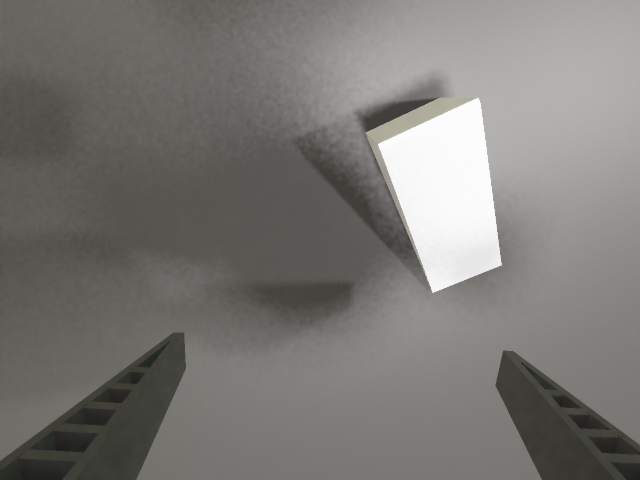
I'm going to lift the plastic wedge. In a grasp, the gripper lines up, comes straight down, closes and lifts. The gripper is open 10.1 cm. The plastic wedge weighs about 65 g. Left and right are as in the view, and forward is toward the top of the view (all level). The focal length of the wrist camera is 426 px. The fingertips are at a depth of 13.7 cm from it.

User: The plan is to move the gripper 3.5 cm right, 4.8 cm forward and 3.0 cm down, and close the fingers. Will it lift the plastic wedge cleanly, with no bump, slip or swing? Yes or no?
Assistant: No

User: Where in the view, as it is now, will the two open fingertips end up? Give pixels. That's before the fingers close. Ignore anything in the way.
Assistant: (298, 185) and (585, 201)

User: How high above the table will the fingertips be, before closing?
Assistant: 4.1 cm
